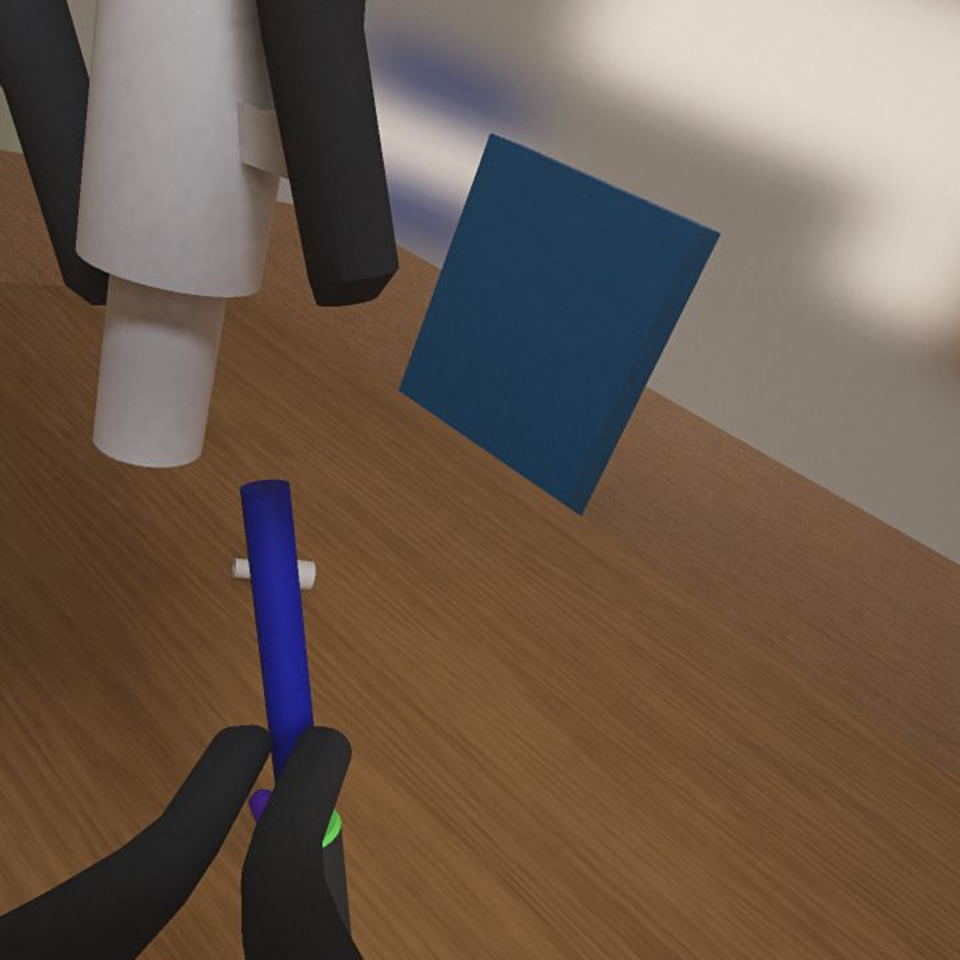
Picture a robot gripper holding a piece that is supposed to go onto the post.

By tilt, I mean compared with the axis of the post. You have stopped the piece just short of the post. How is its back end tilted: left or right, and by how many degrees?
Right, 14°
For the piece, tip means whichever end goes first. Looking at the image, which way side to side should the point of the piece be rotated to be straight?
Right
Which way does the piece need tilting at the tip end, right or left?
Right
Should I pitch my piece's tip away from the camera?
No.
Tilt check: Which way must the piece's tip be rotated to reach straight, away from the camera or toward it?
The tip must be rotated 14° toward the camera.
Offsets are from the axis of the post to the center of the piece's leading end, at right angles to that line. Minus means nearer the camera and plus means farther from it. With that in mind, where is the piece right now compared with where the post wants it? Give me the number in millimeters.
-11.6 mm
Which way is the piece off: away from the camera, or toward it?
toward
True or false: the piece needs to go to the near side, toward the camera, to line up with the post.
False
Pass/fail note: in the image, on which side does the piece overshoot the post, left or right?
Left
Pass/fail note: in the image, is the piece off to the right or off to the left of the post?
Off to the left
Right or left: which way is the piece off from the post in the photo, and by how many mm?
Left, 10.9 mm
